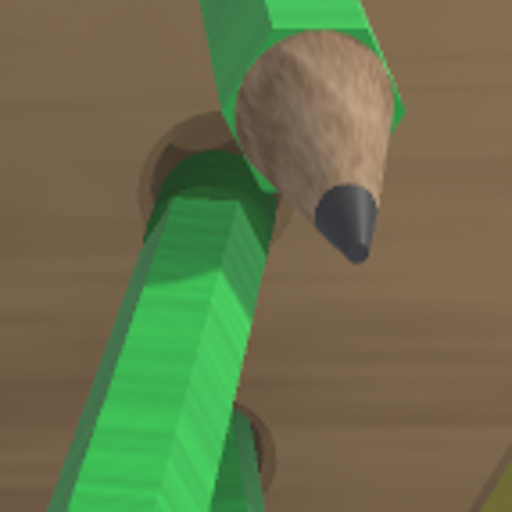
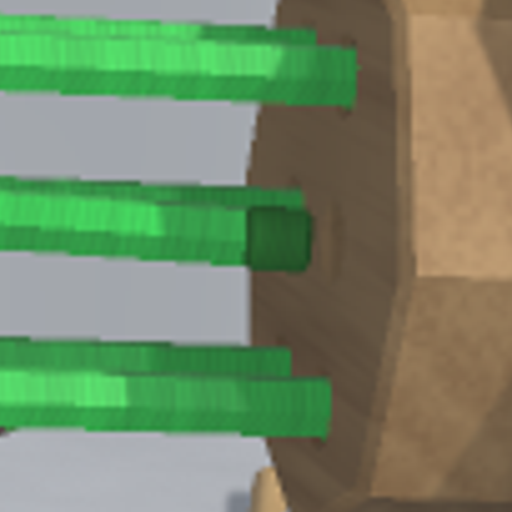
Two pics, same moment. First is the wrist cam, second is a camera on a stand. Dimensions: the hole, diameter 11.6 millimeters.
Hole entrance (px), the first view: (218, 191)
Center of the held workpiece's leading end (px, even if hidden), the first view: (217, 206)
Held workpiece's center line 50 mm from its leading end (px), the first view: (135, 484)
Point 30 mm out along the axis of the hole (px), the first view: (245, 340)
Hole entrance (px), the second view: (332, 242)
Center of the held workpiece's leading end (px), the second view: (310, 241)
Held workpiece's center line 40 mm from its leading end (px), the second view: (55, 223)
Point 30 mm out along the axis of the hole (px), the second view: (145, 235)
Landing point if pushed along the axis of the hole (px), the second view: (332, 242)
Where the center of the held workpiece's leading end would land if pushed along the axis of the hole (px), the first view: (214, 190)

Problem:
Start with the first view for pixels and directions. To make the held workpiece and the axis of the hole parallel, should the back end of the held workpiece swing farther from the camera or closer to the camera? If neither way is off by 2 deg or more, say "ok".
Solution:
Farther

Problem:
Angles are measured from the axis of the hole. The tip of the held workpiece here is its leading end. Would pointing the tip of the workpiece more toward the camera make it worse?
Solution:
No

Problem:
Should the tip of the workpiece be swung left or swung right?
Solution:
It should be swung left.

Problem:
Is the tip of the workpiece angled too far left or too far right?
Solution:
Too far right

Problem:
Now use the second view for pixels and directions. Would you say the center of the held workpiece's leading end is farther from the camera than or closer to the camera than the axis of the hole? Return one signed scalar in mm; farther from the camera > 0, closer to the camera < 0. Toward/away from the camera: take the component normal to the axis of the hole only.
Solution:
0.3
